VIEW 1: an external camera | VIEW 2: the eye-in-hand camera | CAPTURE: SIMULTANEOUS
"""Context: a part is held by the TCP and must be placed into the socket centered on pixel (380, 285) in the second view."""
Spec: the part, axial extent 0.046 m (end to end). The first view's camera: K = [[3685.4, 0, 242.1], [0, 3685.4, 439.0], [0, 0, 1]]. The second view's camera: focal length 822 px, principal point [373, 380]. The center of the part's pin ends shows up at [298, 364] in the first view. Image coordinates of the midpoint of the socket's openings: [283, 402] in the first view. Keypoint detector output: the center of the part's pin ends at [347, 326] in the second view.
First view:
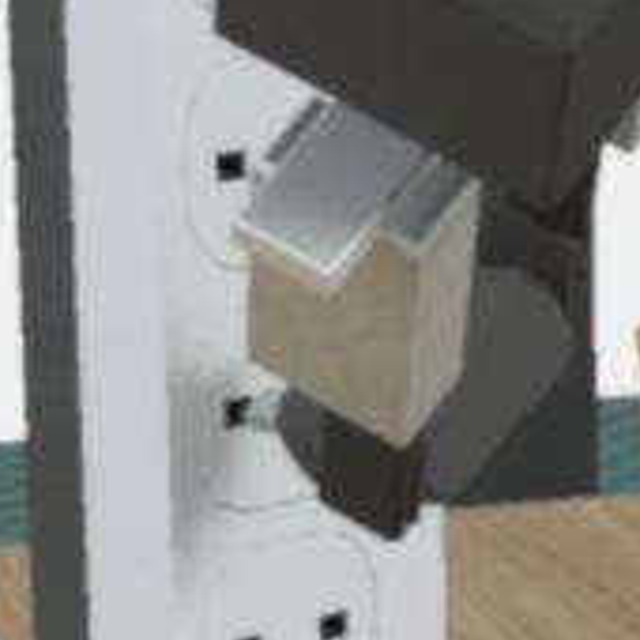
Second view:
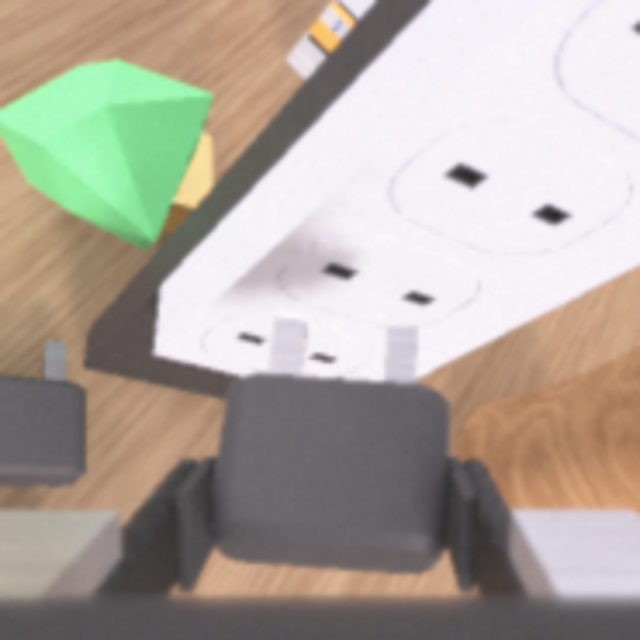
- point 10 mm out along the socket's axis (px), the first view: [326, 408]
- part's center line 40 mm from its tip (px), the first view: [461, 385]
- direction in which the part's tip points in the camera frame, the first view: [-0.63, -0.10, 0.77]
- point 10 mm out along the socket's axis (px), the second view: [380, 325]
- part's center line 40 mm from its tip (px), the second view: [328, 520]
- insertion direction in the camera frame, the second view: [0.00, -0.93, 0.38]
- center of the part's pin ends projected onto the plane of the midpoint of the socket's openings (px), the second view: [348, 242]
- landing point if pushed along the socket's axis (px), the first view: [215, 352]
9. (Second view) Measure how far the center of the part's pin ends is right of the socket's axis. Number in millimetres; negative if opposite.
-7.0
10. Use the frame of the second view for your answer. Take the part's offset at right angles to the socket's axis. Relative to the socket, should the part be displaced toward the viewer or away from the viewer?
Away from the viewer
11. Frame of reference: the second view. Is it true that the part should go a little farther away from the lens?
Yes
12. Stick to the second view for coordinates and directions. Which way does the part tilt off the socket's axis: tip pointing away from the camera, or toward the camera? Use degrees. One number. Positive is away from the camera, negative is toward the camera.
6
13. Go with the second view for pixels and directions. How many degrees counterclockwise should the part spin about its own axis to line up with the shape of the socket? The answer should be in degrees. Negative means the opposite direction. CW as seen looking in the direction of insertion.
-34
